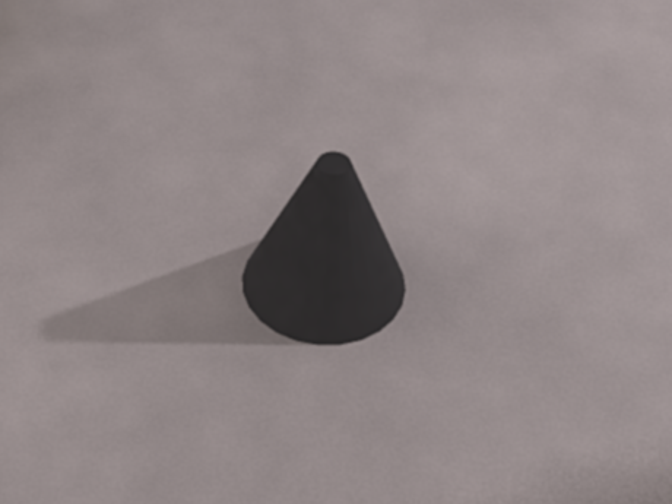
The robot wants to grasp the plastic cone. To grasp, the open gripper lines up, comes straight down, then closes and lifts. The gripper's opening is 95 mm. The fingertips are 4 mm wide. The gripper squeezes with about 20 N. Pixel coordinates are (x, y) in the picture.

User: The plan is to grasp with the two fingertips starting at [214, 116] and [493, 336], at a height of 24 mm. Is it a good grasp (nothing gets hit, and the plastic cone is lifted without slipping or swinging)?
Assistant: Yes.
